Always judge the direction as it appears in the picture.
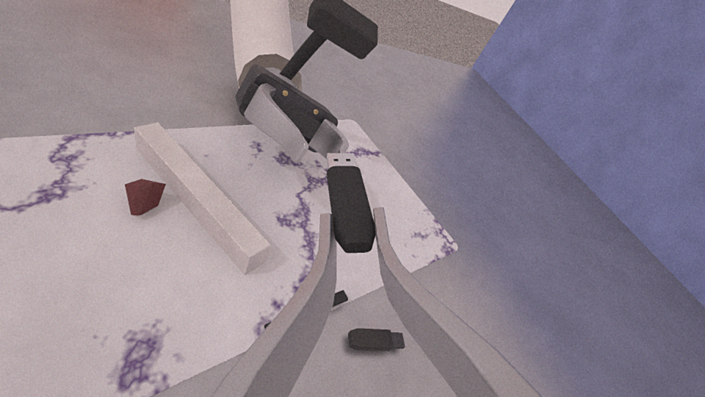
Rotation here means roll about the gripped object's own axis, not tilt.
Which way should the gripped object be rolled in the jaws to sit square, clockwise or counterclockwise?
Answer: counterclockwise
